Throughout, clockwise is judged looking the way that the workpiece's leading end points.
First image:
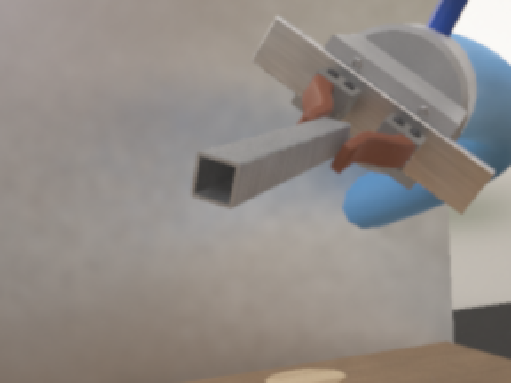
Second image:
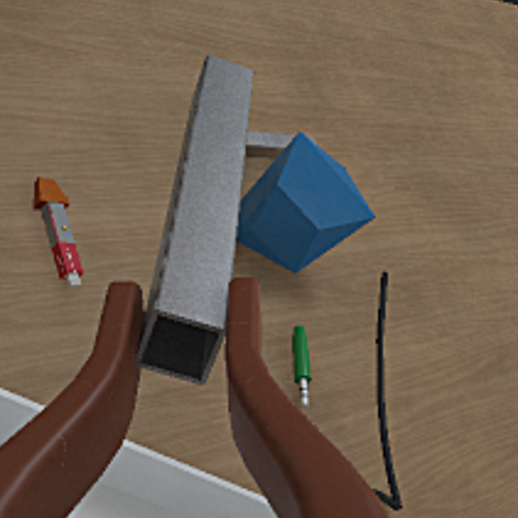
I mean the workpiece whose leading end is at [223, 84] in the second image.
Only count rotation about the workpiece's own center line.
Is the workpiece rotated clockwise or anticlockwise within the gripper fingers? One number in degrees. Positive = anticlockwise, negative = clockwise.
-21
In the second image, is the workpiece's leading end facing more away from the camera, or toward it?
Away
